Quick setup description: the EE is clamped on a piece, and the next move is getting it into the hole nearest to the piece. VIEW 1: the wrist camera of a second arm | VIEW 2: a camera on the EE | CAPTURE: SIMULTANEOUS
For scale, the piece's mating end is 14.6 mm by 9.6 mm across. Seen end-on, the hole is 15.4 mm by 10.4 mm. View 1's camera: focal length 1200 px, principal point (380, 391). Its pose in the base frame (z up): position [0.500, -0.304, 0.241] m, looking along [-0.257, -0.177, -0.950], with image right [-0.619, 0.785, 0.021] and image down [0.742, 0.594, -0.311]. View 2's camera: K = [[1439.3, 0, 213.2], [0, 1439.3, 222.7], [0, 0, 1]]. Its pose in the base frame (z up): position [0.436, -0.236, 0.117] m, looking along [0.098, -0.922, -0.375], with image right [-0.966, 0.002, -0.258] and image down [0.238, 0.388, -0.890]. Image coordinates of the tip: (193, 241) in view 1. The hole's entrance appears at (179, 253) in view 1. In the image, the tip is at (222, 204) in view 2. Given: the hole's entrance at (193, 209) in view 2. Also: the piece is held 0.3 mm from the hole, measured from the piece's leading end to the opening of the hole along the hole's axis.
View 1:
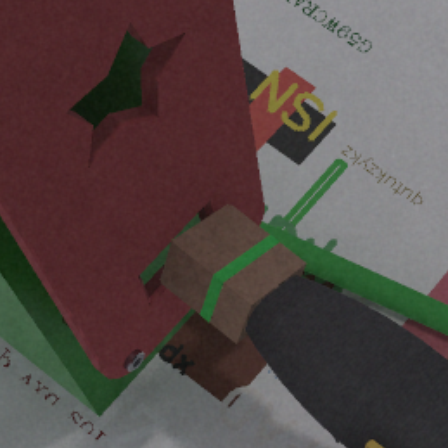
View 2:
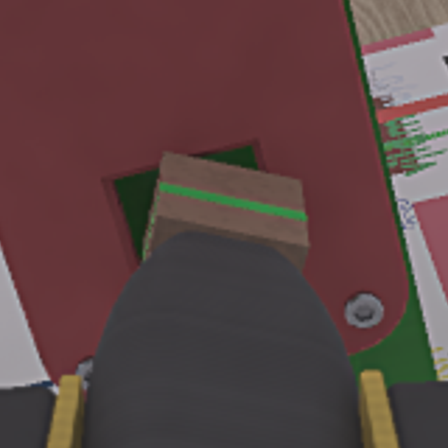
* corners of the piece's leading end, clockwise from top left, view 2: (167, 151), (296, 179), (276, 255), (149, 229)
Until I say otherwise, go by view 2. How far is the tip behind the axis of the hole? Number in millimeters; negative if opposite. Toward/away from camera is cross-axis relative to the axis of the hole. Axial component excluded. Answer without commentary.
-1
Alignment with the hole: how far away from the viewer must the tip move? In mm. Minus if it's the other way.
1
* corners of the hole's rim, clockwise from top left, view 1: (207, 205), (214, 234), (153, 300), (142, 274)
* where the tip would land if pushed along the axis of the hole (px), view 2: (222, 203)
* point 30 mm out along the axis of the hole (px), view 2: (190, 340)
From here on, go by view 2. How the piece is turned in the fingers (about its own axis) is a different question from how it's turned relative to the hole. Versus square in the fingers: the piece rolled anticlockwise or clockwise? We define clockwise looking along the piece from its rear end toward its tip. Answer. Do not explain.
clockwise
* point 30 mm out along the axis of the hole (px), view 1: (323, 362)
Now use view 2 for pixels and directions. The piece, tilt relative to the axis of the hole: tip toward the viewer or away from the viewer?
toward
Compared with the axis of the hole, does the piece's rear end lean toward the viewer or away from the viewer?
away
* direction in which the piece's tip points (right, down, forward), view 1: [-0.77, -0.61, 0.15]
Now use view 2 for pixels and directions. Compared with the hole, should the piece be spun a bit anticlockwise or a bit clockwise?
anticlockwise
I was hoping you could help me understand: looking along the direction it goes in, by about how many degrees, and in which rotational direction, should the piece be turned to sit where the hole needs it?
28° counterclockwise
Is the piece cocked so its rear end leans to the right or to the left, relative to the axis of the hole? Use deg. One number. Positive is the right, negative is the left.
0
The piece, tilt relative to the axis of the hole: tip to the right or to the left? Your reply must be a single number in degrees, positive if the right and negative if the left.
0
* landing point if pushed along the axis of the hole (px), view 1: (192, 240)
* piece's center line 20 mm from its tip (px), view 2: (222, 291)
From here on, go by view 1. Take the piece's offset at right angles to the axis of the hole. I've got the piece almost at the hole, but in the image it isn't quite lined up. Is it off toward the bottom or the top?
top
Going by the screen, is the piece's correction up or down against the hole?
The correction is down on the screen.
